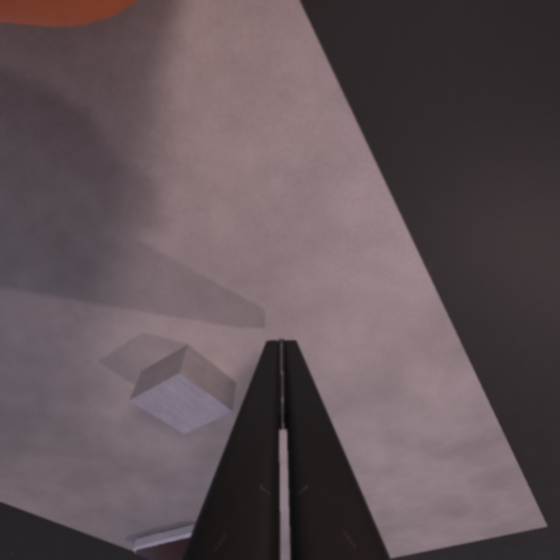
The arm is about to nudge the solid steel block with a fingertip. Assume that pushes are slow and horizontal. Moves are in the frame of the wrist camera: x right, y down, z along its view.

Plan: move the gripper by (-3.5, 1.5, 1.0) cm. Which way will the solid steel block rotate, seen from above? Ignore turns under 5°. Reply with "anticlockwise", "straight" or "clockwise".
anticlockwise
